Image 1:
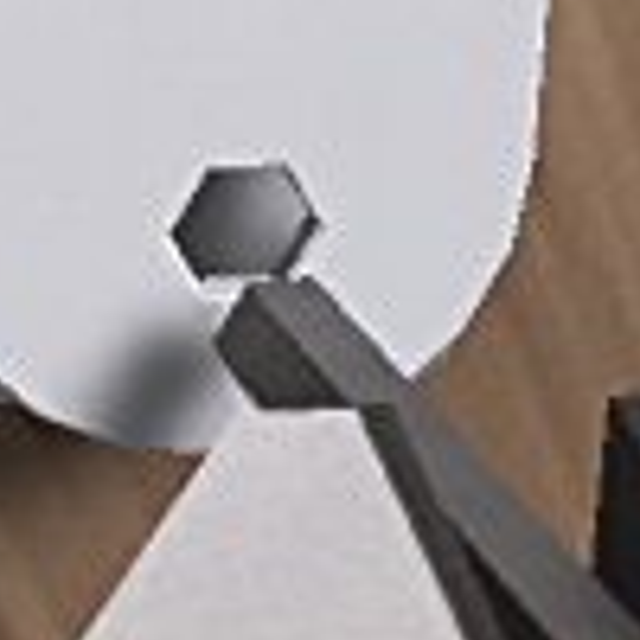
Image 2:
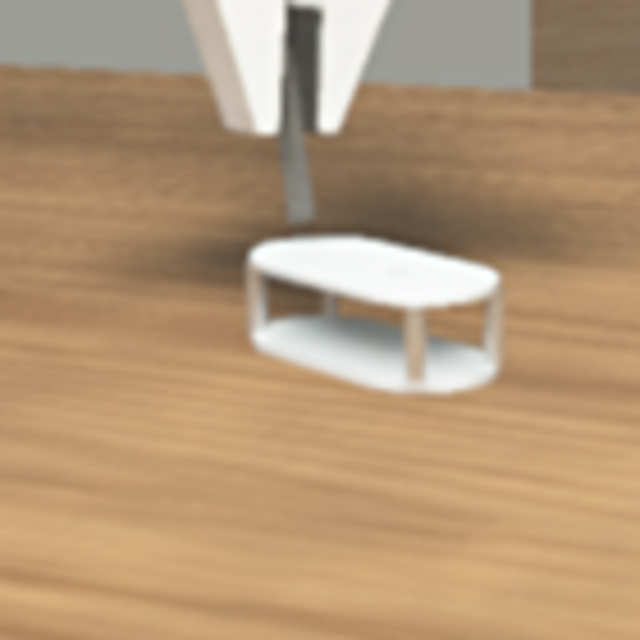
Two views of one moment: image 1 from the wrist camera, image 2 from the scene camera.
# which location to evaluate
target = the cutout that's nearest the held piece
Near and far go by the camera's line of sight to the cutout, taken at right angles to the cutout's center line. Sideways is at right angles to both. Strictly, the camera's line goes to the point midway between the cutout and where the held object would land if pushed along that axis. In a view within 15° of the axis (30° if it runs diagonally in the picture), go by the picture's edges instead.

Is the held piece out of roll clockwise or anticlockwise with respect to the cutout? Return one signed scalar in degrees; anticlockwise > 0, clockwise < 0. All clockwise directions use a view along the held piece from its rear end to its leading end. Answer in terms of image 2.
0
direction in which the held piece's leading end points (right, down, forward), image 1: [-0.22, -0.44, 0.87]

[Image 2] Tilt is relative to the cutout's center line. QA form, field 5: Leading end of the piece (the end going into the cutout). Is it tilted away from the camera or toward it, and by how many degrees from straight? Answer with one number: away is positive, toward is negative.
4°

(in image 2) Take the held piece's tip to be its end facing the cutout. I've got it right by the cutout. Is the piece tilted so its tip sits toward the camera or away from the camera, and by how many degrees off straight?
Tip away from the camera, 4°
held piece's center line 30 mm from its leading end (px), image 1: (521, 620)
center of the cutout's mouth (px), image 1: (244, 233)
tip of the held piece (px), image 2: (301, 219)
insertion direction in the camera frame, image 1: [-0.09, -0.44, 0.89]
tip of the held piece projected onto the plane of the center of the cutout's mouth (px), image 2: (301, 249)
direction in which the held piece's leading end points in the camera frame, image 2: [0.12, 0.98, 0.18]

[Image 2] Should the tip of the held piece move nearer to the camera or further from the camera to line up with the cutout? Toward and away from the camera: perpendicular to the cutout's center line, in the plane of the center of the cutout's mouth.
nearer

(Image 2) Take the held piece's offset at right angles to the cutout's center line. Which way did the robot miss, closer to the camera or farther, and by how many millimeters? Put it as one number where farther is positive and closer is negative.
+2 mm
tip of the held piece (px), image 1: (275, 332)
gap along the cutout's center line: 7 mm
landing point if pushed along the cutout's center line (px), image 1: (246, 278)
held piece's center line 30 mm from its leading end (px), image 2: (285, 101)
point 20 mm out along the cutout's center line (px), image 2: (307, 170)
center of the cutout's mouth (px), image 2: (308, 250)

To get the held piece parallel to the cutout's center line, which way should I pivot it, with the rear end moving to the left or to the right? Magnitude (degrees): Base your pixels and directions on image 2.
right, 6°

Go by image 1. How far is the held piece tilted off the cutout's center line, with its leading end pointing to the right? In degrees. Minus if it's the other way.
-6

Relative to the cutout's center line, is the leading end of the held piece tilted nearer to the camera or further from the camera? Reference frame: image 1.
nearer

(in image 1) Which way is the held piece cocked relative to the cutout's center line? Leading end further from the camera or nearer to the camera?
nearer
